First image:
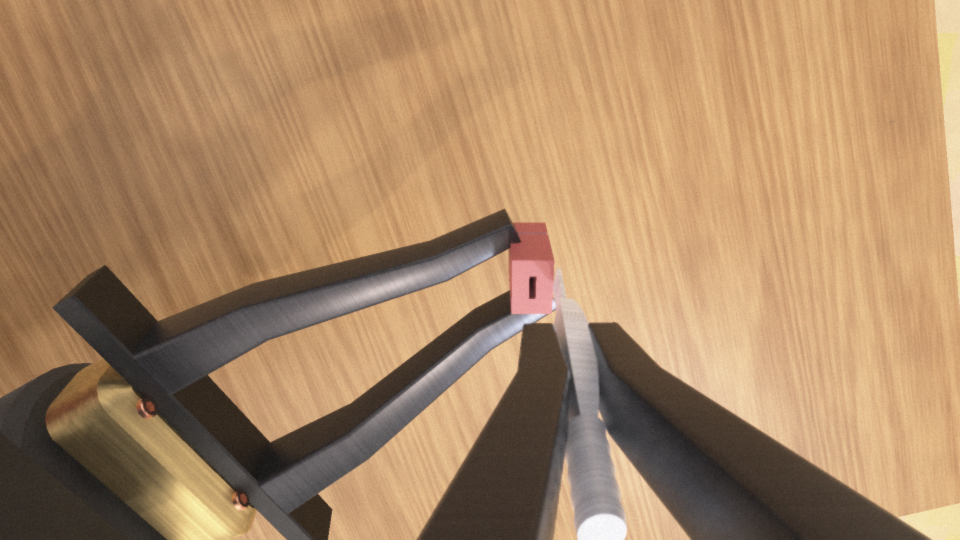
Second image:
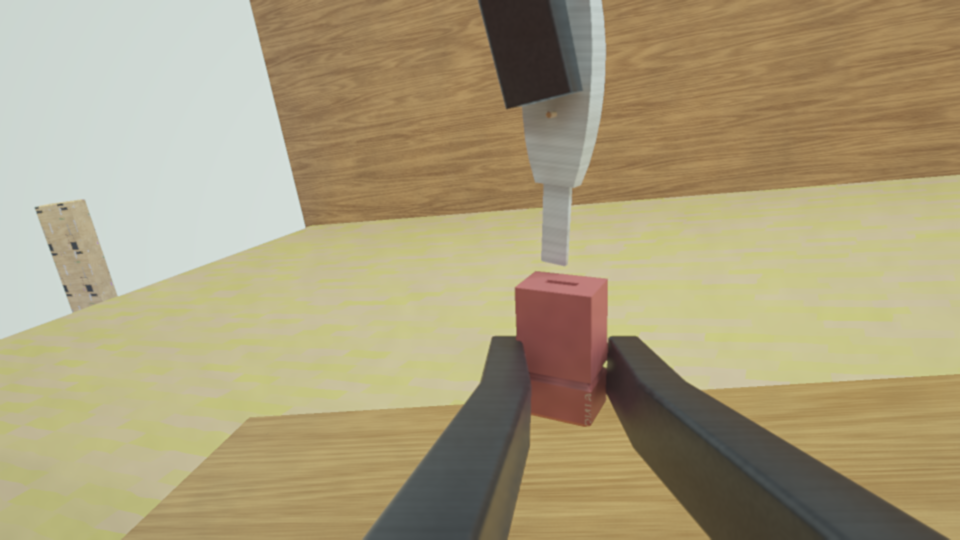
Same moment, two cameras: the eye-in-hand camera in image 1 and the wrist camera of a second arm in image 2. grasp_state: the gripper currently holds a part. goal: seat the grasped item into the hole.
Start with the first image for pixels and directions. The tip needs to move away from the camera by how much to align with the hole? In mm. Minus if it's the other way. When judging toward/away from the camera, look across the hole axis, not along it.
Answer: 2.1
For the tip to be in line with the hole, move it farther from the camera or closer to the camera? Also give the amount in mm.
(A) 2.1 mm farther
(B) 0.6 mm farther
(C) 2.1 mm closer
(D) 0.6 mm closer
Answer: A
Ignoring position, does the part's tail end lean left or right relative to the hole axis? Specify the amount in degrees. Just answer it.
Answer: 1 degree left
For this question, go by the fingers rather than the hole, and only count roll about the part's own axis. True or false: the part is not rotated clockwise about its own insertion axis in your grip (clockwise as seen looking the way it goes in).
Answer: False
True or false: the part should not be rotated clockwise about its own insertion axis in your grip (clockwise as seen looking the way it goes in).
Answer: True
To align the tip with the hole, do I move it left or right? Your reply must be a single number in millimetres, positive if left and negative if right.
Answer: 5.4
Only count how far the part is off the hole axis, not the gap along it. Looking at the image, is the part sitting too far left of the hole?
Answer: No
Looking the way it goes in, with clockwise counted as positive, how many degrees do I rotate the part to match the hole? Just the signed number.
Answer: -8
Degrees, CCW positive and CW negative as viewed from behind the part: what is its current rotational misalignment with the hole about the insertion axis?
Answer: -8°
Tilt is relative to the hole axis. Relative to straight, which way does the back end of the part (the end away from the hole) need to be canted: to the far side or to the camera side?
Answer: Camera side
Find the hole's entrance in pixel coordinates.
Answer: (532, 287)
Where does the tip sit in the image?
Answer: (556, 277)
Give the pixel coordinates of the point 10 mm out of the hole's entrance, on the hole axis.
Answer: (535, 310)
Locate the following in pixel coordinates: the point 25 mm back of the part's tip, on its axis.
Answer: (569, 348)
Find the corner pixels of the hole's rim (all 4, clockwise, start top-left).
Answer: (529, 276), (536, 276), (535, 299), (528, 299)
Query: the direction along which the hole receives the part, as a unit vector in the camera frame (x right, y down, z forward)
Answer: [0.01, -0.43, 0.90]
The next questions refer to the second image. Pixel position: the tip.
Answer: (554, 263)
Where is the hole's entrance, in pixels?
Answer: (561, 282)
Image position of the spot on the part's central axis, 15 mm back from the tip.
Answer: (558, 176)
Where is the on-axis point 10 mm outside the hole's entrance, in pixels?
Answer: (560, 222)
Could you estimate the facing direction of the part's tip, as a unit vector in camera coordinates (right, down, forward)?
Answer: [0.00, 0.94, 0.35]
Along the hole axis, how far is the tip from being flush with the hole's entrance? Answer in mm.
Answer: 1.5 mm
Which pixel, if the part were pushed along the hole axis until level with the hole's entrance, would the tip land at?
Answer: (554, 271)
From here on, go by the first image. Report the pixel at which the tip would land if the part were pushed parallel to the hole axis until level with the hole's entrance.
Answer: (555, 274)
